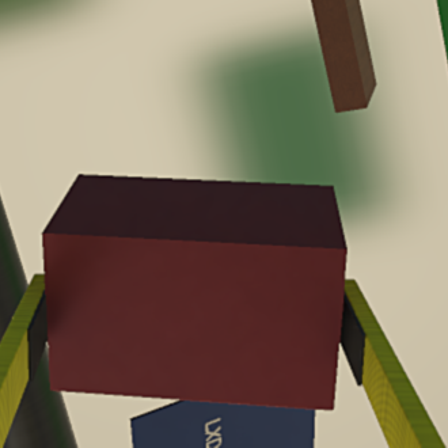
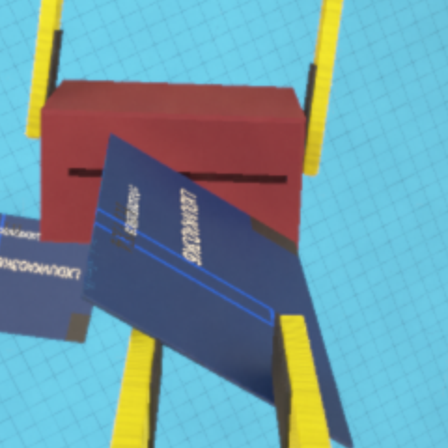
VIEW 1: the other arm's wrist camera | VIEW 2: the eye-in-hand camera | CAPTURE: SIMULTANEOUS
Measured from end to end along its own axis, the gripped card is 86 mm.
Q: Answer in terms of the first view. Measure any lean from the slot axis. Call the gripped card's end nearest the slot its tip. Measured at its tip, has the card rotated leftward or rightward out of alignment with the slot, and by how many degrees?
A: Leftward, 3°
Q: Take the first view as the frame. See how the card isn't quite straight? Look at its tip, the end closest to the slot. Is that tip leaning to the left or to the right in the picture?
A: Left
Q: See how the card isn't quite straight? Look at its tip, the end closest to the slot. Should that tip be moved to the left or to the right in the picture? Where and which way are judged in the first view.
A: Right
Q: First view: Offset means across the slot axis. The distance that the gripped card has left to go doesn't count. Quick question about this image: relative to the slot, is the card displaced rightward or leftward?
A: It's displaced rightward.
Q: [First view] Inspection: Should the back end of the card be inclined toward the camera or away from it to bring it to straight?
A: The back end should be inclined 4° toward the camera.
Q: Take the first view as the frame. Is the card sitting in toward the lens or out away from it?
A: out
